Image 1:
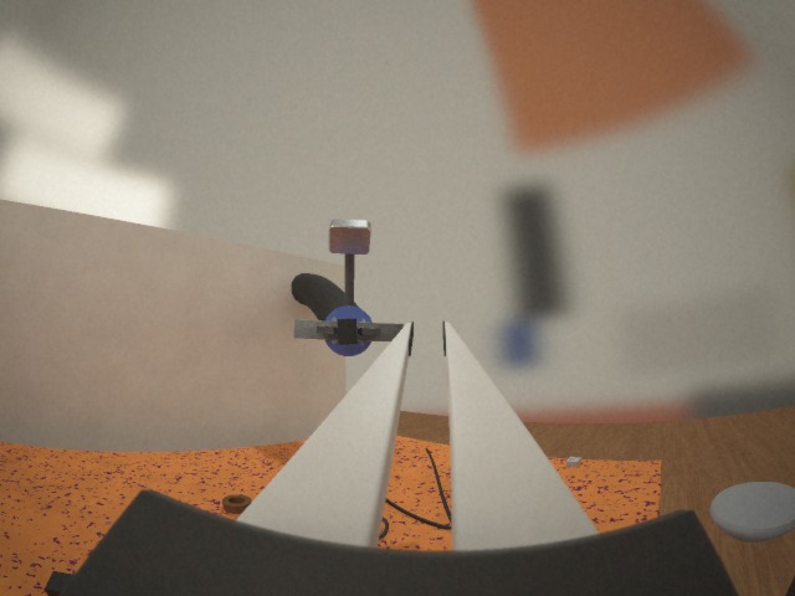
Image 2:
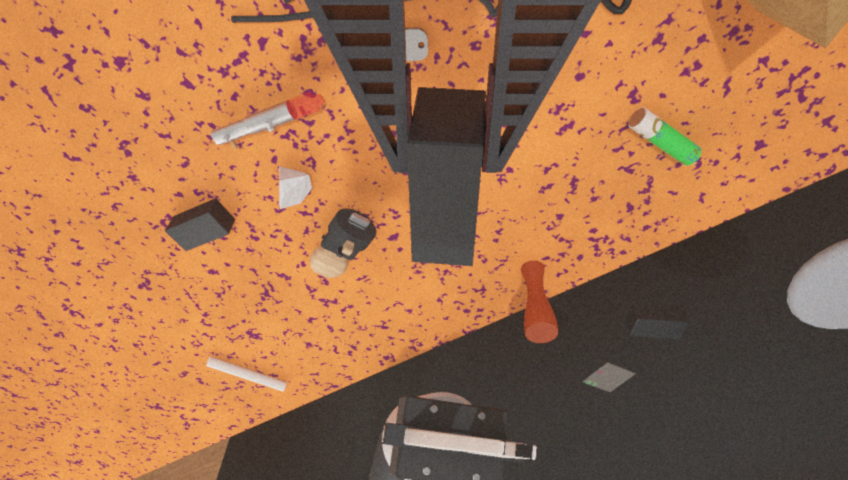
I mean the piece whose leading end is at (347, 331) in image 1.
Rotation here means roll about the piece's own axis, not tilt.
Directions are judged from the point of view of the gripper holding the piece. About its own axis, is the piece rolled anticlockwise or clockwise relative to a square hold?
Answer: Clockwise
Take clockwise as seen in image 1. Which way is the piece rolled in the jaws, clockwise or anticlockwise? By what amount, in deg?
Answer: Anticlockwise, 5°
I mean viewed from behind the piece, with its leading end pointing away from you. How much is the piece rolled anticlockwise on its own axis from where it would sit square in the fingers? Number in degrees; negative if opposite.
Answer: -5
